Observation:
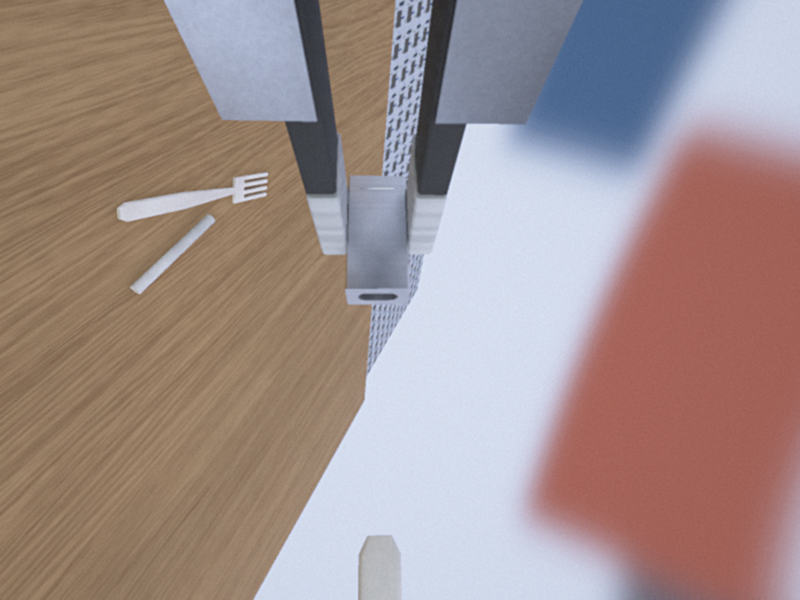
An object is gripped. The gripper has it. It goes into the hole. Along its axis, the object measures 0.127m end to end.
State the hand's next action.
It's lined up and straight, so slide it straight in.
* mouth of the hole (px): (377,296)
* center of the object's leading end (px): (379,535)
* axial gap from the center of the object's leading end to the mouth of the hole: 65 mm
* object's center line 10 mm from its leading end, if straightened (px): (379,582)
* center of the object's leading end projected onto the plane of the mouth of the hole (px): (377,296)
